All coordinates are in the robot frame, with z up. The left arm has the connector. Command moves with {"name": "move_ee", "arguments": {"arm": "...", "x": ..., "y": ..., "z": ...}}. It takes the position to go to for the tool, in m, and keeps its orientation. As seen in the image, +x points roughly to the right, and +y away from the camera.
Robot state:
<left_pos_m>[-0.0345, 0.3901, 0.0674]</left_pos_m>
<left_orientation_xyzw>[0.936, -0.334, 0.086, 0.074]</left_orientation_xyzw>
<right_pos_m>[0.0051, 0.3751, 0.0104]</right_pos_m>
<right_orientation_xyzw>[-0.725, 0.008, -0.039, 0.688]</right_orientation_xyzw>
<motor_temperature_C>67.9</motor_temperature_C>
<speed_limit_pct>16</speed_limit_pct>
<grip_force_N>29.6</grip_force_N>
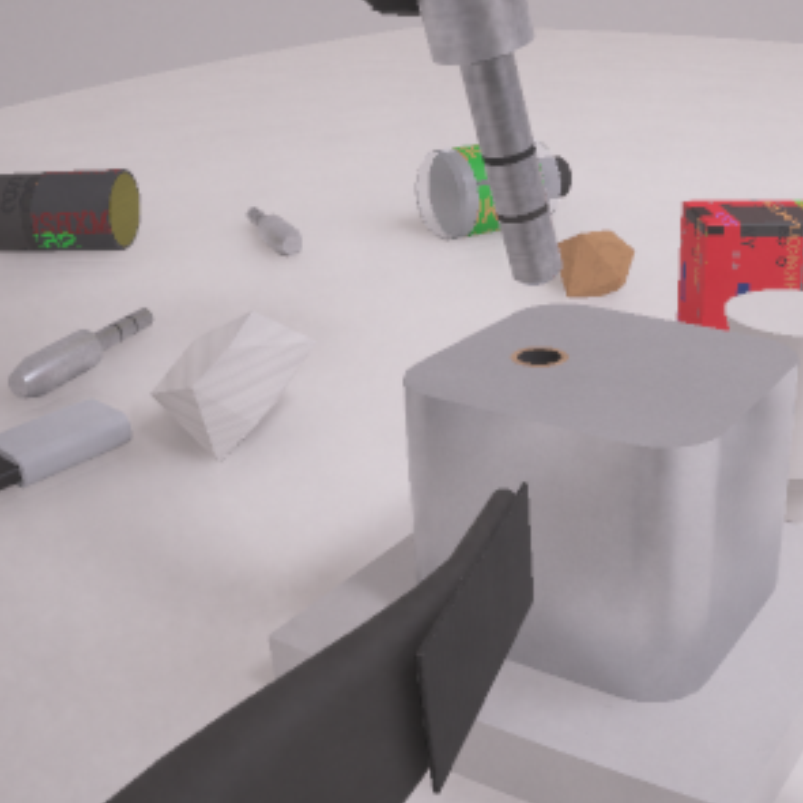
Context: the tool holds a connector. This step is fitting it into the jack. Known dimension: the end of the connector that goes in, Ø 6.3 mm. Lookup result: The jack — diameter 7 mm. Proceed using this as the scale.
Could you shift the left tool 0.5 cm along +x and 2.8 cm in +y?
{"name": "move_ee", "arguments": {"arm": "left", "x": -0.0295, "y": 0.4181, "z": 0.0674}}
